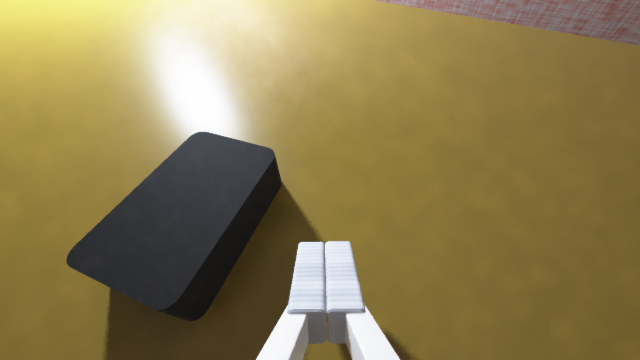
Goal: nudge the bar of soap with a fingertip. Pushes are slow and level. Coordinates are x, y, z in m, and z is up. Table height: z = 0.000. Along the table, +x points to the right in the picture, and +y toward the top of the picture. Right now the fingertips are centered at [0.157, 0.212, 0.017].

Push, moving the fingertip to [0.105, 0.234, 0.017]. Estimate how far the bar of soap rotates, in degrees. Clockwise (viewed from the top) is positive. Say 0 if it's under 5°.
0

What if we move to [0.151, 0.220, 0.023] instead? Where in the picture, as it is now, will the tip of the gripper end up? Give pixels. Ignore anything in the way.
[312, 231]

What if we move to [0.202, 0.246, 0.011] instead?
[408, 196]
